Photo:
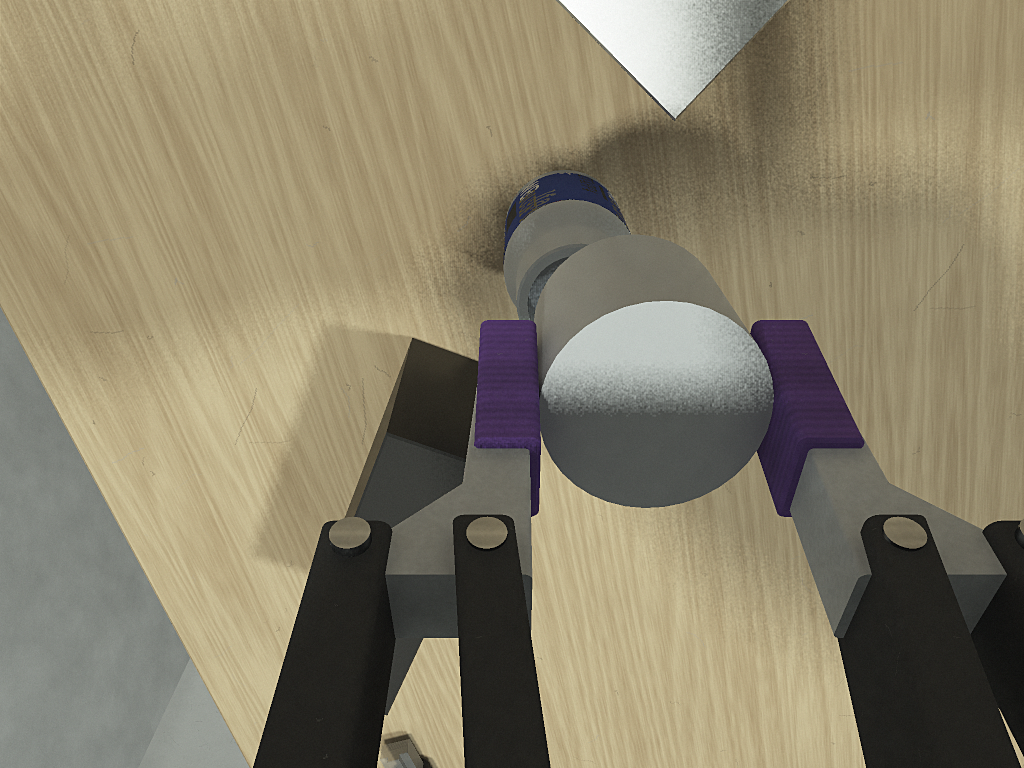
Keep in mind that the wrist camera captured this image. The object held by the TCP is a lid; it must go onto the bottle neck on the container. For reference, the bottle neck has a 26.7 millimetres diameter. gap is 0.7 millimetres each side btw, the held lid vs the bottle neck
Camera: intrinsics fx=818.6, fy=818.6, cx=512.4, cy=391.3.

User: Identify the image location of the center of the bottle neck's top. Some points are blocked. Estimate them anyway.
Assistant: (577, 303)

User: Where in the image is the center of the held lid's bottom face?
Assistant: (627, 326)

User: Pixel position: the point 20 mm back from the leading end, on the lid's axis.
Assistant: (643, 375)

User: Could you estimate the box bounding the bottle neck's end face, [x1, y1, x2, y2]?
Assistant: [519, 247, 636, 357]

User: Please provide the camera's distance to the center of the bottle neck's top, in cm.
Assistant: 18.0 cm

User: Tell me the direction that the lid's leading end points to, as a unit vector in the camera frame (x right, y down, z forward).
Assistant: [0.00, -0.45, 0.89]

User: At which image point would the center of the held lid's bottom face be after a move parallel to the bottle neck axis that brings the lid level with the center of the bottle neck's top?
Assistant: (606, 262)

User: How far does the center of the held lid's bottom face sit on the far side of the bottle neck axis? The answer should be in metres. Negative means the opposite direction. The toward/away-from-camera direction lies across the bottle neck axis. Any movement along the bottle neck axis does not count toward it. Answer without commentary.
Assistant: -0.0074

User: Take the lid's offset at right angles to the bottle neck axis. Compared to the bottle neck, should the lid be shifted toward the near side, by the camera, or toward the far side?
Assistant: Toward the far side, 7.4 mm.

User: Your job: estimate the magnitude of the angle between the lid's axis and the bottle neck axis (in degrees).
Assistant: 0
